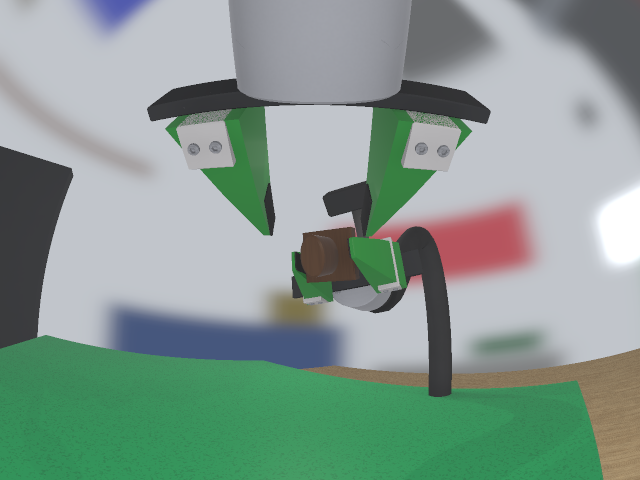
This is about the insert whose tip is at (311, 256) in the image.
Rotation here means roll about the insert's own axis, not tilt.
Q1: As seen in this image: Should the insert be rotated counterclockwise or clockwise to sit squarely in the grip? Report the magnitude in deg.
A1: 7.1° counterclockwise

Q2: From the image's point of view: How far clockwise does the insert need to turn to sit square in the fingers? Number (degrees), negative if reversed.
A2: -7.1

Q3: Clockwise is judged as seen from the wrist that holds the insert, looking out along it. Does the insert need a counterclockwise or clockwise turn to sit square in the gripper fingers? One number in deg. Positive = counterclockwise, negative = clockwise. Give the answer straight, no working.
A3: -7.1
